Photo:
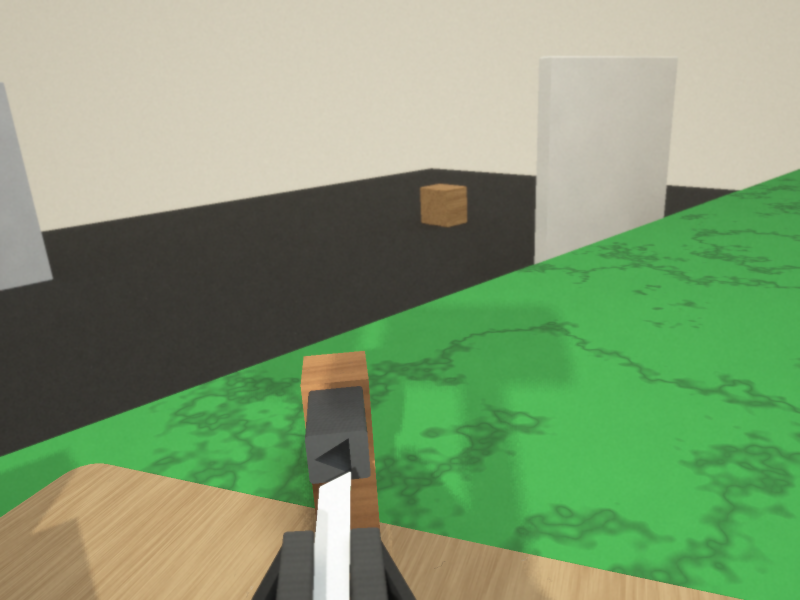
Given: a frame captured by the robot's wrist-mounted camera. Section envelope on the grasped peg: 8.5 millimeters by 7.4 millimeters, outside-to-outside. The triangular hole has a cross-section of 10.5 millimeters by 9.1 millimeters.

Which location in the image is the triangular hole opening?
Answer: [338, 457]
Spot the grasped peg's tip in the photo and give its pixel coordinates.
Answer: [340, 486]
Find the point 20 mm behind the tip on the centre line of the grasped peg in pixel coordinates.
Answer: [337, 543]
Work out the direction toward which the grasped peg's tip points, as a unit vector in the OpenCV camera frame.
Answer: [-0.08, -0.32, 0.94]
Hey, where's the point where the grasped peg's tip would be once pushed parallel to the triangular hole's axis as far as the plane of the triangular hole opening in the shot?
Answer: [339, 470]
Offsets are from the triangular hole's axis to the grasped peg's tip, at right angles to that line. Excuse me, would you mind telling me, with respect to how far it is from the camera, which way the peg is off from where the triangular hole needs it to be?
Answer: Too far from the camera
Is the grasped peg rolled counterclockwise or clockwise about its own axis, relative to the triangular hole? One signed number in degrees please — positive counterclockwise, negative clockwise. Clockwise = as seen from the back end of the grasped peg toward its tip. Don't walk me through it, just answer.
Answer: -5
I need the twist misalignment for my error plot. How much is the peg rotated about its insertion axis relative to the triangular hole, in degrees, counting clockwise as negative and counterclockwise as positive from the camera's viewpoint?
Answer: -5°
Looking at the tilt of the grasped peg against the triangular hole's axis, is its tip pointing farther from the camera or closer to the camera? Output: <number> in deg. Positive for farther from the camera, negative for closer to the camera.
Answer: 0
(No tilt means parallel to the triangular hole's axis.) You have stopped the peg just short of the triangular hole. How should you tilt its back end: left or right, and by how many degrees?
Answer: Right, 2°
